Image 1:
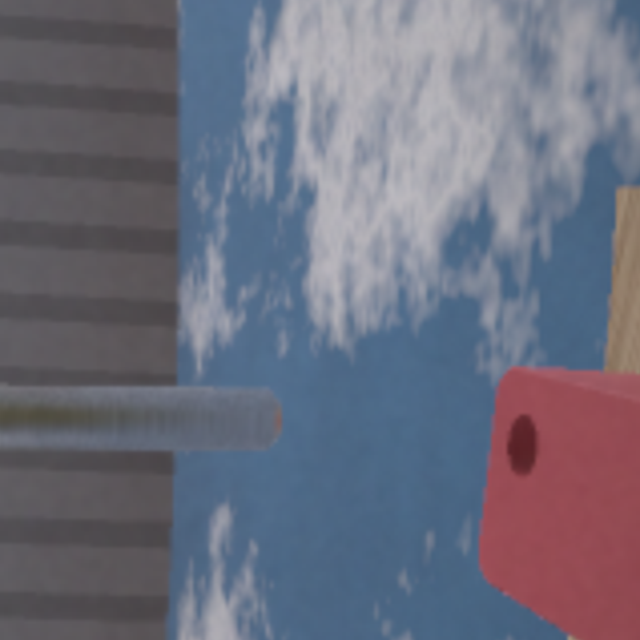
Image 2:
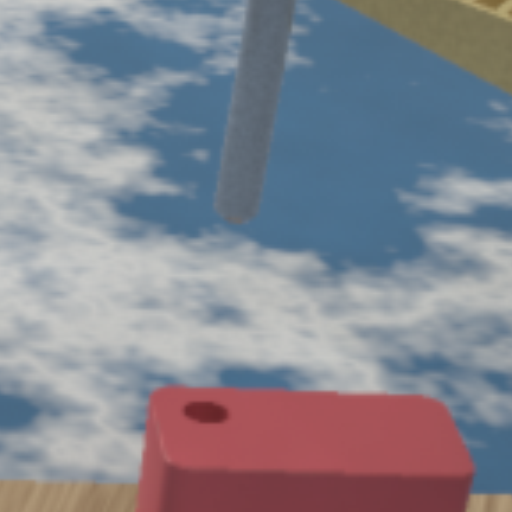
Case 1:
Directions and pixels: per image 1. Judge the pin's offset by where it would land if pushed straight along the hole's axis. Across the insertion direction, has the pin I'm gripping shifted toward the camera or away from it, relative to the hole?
It has shifted toward the camera.
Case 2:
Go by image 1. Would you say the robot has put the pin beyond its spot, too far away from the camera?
No
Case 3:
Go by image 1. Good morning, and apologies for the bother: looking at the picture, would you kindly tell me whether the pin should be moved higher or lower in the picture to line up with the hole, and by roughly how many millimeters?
Lower, by 2 mm
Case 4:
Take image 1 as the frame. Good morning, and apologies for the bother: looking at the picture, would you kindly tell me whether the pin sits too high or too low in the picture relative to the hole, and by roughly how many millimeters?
Too high, by 2 mm
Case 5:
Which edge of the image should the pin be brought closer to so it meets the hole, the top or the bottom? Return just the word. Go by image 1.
bottom
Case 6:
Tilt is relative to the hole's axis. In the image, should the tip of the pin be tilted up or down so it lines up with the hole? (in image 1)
down
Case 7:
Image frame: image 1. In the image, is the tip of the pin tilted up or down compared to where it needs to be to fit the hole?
up
